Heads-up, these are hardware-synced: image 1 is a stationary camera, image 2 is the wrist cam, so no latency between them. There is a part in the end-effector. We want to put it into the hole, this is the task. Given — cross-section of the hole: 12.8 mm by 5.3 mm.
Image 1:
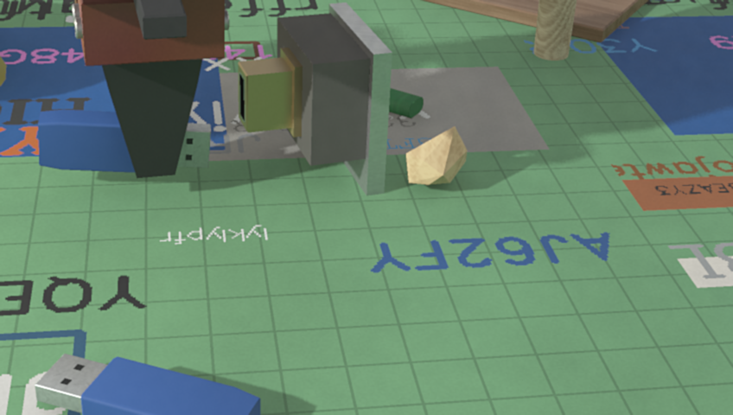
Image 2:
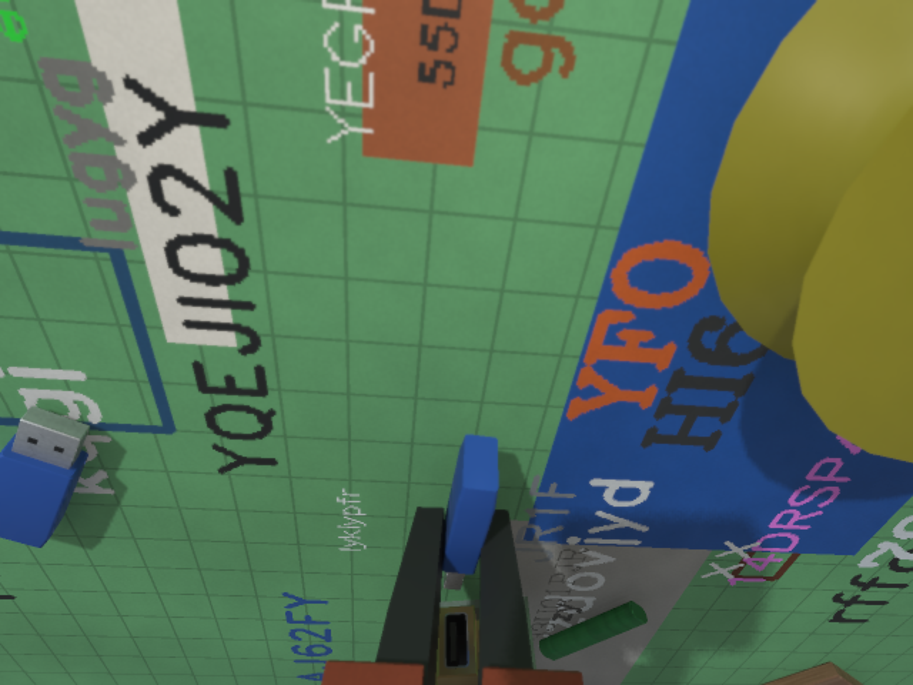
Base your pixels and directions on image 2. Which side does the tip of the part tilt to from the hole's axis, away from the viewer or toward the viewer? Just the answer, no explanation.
Away
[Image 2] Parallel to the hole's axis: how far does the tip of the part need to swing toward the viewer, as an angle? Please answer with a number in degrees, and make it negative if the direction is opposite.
6
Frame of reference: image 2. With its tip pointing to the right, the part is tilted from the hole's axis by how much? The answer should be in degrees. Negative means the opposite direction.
-11
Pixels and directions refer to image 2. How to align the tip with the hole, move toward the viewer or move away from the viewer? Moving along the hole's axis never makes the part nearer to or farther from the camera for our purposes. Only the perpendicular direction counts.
Toward
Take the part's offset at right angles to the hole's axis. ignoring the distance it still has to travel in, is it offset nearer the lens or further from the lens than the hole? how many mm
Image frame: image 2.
further from the lens, 14 mm
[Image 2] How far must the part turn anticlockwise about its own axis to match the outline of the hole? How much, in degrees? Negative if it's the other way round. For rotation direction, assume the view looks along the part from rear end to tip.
4
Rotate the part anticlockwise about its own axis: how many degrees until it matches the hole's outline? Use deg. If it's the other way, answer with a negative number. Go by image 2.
4
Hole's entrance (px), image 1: [242, 97]
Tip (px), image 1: [209, 146]
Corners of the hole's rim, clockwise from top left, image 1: [239, 72], [244, 80], [244, 121], [240, 114]
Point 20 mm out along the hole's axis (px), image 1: [171, 104]
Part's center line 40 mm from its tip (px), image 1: [64, 139]
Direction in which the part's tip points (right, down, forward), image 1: [0.98, 0.04, 0.17]
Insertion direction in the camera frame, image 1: [0.94, -0.13, 0.31]
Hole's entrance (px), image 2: [456, 639]
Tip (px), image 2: [453, 567]
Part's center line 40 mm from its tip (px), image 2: [476, 479]
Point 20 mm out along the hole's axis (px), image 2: [449, 599]
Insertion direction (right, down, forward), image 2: [0.07, 0.78, 0.62]
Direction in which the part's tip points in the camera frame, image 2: [-0.13, 0.73, 0.67]
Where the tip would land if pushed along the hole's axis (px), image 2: [455, 586]
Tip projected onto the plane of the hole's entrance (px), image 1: [242, 142]
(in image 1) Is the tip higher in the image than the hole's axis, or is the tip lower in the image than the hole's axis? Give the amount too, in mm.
Lower, 13 mm
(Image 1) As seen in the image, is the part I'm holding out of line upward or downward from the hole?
downward
